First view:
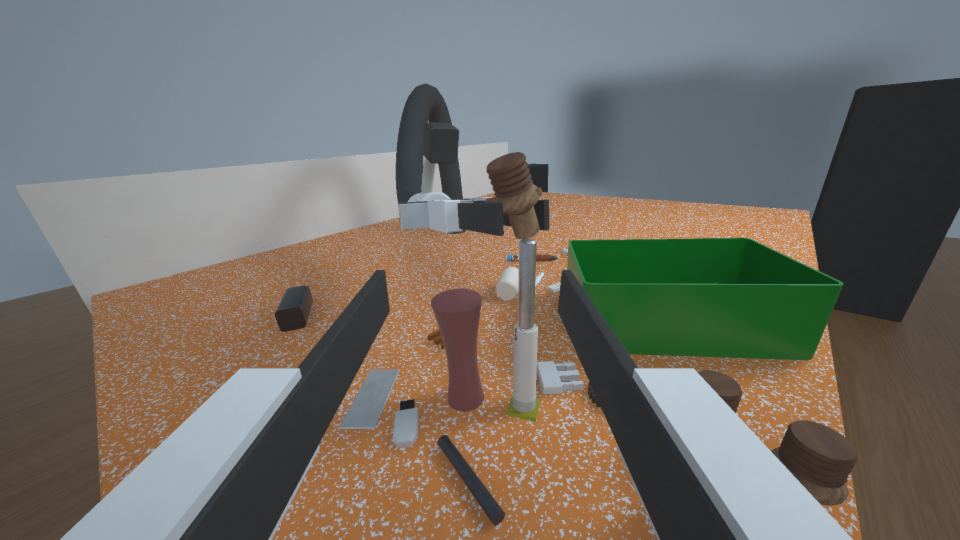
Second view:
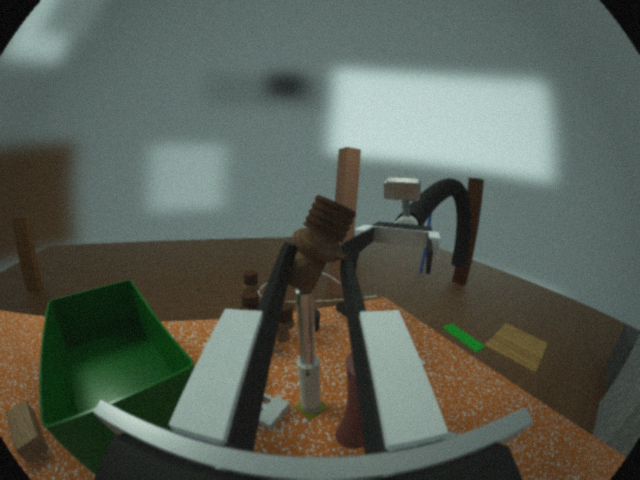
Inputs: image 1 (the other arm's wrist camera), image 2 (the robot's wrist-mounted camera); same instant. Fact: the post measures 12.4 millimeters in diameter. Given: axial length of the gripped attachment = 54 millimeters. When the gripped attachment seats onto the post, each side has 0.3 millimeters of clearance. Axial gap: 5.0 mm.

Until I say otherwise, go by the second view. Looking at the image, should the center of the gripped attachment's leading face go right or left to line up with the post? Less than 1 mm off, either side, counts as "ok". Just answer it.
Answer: Right

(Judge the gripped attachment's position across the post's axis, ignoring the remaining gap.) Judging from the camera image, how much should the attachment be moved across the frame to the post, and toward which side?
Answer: 3 mm toward the right

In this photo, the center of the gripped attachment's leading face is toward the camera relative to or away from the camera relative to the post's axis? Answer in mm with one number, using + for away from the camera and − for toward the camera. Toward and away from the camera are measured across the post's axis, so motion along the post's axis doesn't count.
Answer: -4

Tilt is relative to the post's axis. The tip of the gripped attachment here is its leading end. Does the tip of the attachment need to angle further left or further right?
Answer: Further right

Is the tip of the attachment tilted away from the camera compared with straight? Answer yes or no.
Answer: no

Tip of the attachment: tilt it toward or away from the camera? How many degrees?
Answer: Away, 6°
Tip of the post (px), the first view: (527, 240)
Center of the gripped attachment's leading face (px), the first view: (527, 232)
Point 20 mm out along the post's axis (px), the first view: (528, 212)
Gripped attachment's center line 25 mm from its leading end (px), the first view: (517, 201)
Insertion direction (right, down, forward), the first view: [0.02, 0.96, 0.29]
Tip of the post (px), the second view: (304, 288)
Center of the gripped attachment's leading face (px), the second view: (299, 284)
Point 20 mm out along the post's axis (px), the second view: (302, 259)
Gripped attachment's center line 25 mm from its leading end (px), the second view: (316, 248)
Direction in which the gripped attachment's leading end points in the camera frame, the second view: [-0.42, 0.90, 0.16]
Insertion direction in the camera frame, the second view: [0.01, 0.95, 0.32]
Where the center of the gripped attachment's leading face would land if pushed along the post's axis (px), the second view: (299, 291)
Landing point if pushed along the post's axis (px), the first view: (527, 239)

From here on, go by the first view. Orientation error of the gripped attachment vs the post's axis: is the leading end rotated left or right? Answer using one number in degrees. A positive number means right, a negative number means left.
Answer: 16

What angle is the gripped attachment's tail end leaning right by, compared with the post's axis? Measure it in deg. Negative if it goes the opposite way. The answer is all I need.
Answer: -16

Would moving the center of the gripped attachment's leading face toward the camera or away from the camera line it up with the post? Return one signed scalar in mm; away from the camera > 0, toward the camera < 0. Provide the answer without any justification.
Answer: -5
